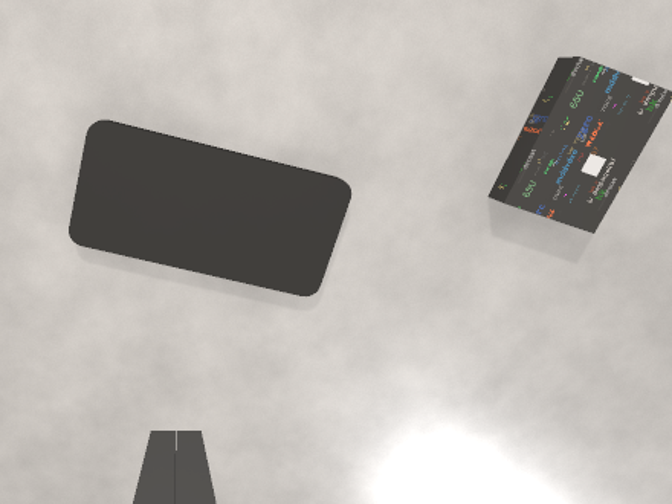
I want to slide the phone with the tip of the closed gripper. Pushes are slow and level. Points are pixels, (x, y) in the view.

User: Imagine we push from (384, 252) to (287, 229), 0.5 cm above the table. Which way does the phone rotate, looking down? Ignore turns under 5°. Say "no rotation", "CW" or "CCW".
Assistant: no rotation
